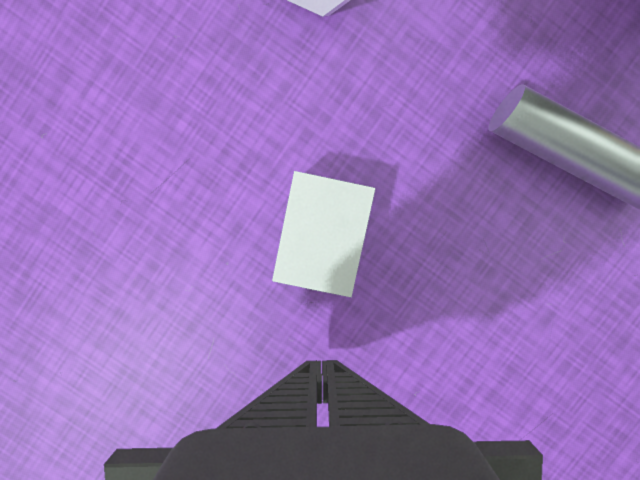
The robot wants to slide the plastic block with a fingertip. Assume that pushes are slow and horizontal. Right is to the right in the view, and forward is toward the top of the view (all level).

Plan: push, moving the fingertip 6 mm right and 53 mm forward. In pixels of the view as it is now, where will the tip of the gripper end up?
(336, 248)

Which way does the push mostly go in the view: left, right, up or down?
up

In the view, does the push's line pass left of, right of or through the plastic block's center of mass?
Right of it

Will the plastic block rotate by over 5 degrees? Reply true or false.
true
